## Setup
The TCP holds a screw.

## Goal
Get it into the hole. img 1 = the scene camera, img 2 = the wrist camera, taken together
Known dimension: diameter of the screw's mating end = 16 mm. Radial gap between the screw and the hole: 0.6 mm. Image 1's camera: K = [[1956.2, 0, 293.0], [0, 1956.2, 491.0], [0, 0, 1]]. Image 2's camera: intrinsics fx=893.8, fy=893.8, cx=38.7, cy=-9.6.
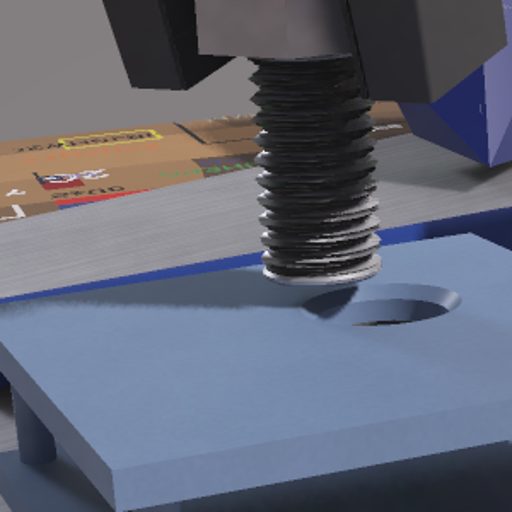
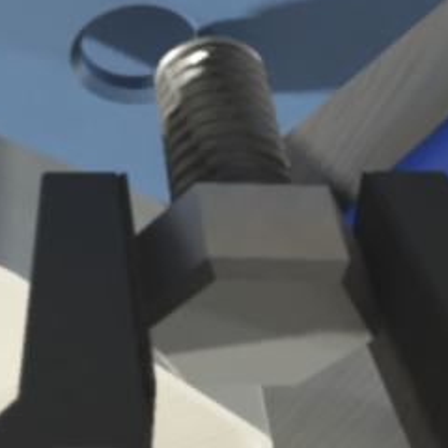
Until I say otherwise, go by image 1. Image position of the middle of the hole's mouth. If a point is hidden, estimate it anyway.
(381, 303)
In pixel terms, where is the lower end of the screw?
(322, 273)
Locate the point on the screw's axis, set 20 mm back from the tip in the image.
(313, 118)
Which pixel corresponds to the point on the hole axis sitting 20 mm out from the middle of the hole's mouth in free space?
(372, 146)
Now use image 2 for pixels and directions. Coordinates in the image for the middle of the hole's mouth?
(139, 56)
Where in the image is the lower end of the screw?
(208, 73)
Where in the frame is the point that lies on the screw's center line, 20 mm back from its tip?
(230, 185)
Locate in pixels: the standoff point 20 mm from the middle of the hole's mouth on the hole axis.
(153, 164)
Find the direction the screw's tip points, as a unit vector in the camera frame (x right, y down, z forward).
[0.01, -0.64, 0.77]
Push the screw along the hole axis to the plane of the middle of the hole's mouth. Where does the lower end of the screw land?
(205, 59)
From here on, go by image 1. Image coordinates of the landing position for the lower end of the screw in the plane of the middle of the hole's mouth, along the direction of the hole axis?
(323, 295)
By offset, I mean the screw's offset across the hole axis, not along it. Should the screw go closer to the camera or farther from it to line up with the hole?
Closer
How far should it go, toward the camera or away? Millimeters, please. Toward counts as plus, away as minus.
+6 mm
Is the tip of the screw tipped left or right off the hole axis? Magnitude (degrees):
0.5° left
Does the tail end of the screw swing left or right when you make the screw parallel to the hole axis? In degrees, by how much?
0.5° left
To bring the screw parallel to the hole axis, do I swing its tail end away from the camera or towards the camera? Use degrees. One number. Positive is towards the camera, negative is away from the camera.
0.0
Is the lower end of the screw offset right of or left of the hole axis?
Left
